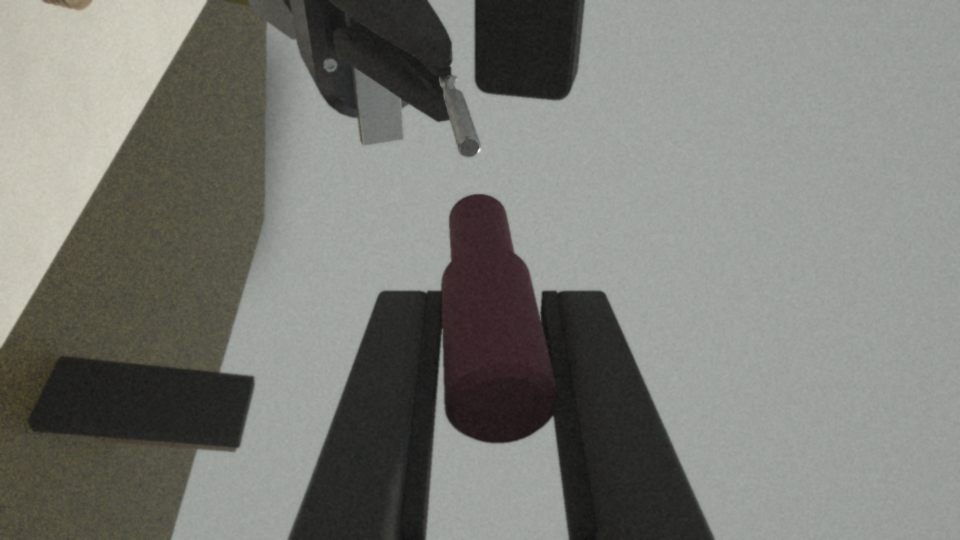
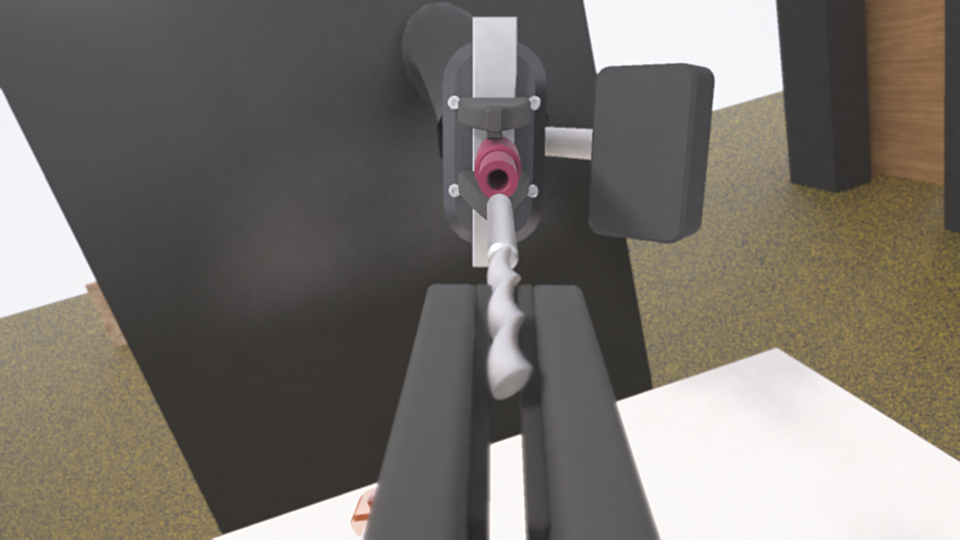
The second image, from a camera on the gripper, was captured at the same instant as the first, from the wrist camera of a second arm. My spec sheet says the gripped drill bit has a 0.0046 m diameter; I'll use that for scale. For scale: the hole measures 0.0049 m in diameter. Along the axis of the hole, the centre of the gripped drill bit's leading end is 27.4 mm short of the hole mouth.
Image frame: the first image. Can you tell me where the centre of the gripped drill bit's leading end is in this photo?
(469, 147)
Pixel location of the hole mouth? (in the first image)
(478, 219)
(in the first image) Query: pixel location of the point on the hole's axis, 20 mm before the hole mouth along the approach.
(471, 164)
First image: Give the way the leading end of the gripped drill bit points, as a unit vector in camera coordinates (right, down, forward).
[0.15, 0.59, -0.80]
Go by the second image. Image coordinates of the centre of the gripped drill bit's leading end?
(499, 205)
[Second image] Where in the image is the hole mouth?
(498, 180)
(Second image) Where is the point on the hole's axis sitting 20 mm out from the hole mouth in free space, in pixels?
(498, 197)
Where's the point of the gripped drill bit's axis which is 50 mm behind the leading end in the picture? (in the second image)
(507, 332)
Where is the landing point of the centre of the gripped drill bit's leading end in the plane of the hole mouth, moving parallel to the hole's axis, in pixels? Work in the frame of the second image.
(498, 179)
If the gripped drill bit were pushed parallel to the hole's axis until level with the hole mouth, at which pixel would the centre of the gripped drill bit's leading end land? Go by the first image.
(478, 219)
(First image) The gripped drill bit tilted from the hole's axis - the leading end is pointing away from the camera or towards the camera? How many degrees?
away, 1°
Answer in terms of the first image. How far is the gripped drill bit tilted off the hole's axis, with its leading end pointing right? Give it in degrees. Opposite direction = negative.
4
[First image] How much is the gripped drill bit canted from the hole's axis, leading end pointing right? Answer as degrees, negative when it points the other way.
4
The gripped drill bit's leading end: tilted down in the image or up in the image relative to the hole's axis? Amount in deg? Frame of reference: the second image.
up, 5°
